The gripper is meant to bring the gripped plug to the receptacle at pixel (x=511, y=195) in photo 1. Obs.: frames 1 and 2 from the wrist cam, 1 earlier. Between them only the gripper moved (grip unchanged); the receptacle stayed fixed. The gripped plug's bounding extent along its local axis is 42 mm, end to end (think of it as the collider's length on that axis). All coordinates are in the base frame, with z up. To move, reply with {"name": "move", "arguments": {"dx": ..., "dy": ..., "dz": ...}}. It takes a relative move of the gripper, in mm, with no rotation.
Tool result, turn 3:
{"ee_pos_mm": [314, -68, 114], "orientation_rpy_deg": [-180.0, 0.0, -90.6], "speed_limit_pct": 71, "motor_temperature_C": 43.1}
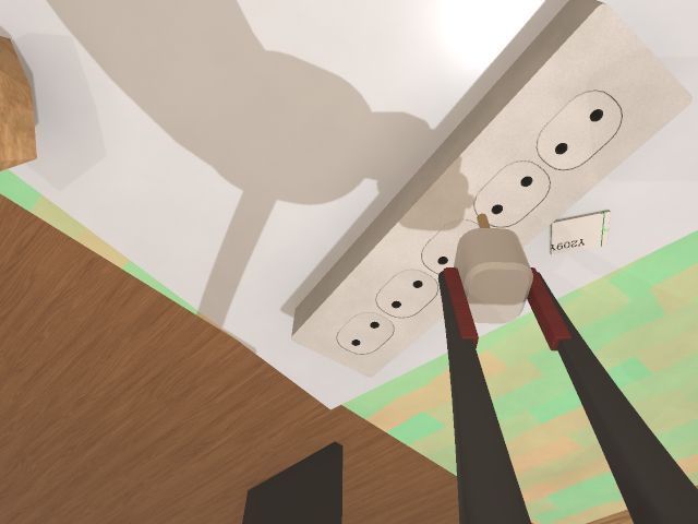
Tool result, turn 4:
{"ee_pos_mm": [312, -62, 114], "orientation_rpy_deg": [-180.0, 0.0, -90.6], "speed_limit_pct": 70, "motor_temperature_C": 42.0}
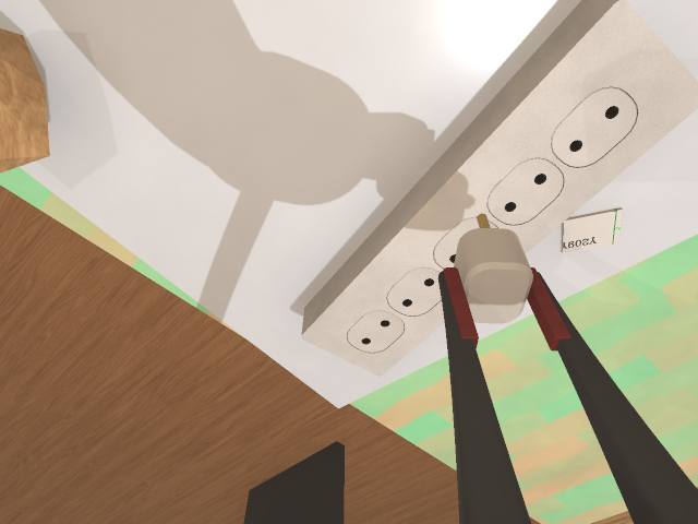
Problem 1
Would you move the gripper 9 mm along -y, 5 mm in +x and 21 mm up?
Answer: {"name": "move", "arguments": {"dx": 5, "dy": -9, "dz": 21}}
